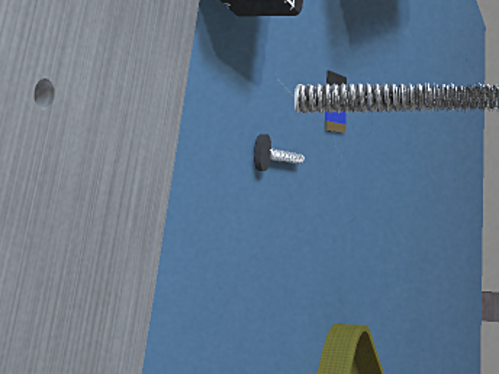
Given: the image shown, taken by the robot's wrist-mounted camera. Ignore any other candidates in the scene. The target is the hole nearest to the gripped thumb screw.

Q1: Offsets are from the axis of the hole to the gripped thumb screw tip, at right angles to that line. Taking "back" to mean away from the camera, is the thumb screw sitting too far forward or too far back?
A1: too far forward
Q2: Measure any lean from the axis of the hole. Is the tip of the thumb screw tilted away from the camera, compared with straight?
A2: No
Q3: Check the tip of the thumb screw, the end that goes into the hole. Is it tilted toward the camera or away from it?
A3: Toward the camera
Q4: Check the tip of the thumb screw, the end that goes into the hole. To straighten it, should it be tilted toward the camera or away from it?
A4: Away from it
